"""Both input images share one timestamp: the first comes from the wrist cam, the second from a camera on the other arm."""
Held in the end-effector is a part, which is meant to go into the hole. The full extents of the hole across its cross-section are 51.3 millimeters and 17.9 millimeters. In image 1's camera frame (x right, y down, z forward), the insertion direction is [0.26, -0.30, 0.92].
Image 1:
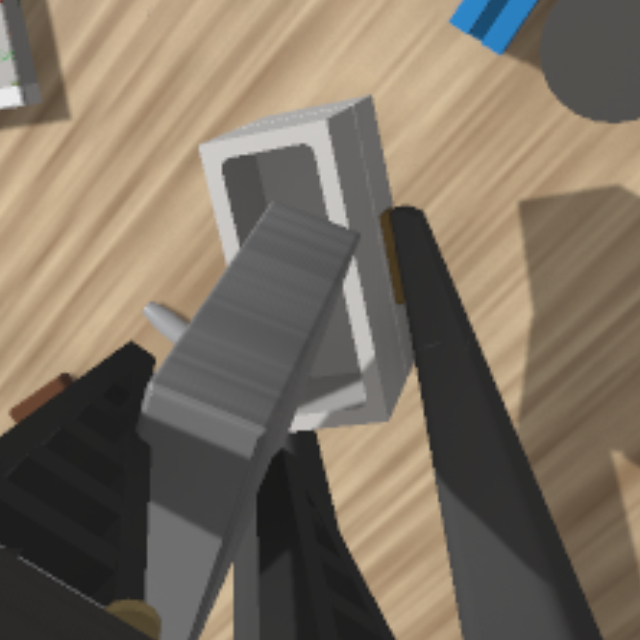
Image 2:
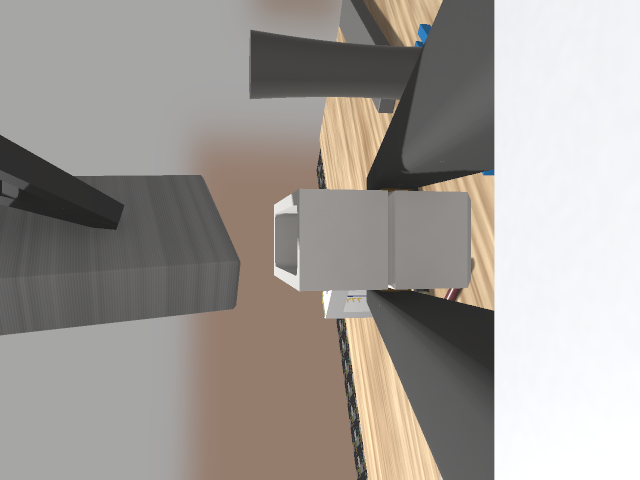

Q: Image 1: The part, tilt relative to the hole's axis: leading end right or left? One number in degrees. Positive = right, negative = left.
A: 1
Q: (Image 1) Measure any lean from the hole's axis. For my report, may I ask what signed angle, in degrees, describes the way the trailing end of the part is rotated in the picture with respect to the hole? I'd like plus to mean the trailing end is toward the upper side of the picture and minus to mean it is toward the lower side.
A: -13°
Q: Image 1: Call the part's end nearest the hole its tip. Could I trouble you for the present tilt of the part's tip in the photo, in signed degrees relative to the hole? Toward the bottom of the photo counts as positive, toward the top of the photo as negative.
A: -13°
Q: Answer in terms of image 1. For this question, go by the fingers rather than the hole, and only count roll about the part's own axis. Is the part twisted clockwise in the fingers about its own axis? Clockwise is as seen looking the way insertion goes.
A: no
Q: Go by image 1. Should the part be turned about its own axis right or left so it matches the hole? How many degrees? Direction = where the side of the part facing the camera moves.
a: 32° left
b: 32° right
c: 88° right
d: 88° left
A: a
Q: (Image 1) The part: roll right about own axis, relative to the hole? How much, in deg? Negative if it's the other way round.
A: 32
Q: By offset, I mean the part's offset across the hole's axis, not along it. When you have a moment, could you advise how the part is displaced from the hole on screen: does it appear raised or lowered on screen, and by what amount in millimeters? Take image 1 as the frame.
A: Lowered, 2.8 mm
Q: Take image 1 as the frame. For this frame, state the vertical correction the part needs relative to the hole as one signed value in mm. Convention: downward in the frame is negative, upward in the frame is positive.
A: +2.8 mm
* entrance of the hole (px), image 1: (295, 285)
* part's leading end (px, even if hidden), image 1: (278, 333)
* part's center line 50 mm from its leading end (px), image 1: (173, 531)
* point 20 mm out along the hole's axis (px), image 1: (265, 318)
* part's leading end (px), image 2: (218, 235)
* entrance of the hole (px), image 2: (284, 240)
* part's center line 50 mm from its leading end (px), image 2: (14, 246)
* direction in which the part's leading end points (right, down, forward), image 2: [0.92, -0.06, 0.39]
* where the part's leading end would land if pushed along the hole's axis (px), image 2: (285, 235)
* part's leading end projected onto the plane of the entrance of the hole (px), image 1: (305, 301)
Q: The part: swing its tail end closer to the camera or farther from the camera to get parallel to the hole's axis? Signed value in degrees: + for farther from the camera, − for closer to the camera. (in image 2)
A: 12
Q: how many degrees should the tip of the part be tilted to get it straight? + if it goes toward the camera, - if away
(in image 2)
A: +12°
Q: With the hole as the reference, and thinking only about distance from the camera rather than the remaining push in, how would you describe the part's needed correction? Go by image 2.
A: Further from the camera
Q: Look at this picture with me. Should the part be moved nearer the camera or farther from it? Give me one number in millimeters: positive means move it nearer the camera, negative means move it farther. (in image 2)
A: -3.2 mm
